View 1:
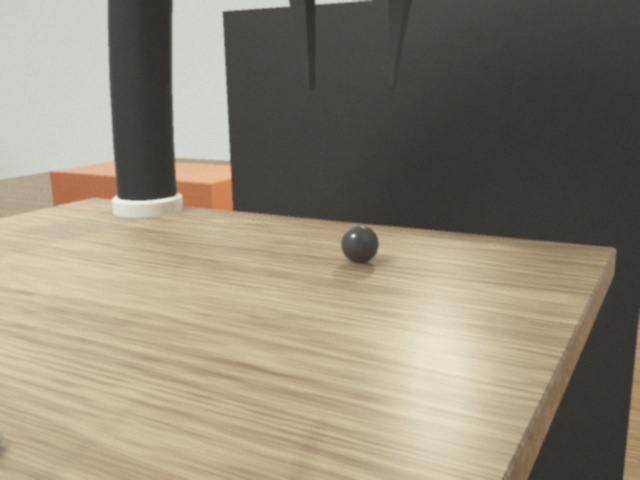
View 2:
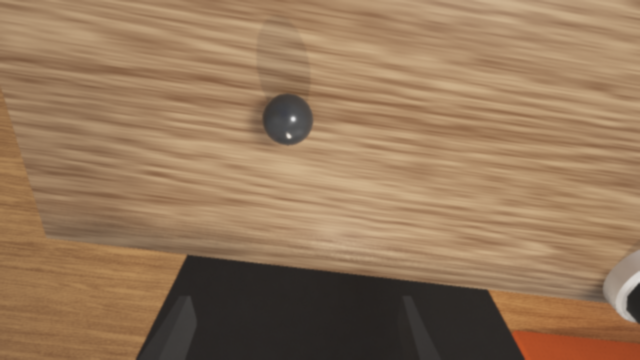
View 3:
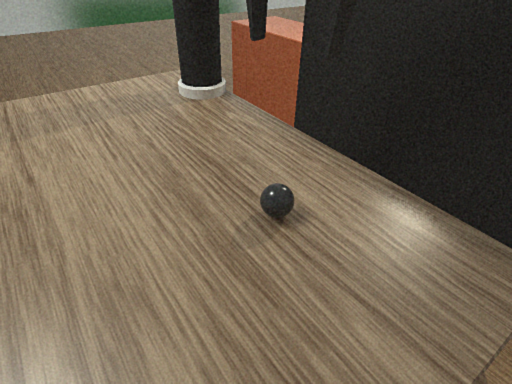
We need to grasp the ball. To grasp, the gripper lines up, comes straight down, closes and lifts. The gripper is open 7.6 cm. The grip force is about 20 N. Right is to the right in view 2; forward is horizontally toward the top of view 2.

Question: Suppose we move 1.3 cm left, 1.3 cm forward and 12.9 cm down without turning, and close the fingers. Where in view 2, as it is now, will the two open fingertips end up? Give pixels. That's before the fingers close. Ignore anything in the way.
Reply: (232, 139) and (345, 139)

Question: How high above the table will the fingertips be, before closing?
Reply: 3.0 cm

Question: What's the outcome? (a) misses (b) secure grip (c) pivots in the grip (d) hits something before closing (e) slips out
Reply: e

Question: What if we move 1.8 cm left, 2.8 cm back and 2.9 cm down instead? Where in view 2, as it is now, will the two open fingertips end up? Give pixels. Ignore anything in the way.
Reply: (186, 300) and (344, 300)

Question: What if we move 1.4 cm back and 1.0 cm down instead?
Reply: (206, 312) and (391, 312)

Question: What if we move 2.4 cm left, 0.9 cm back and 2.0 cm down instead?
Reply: (155, 284) and (331, 284)

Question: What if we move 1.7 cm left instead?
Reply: (146, 308) and (351, 308)
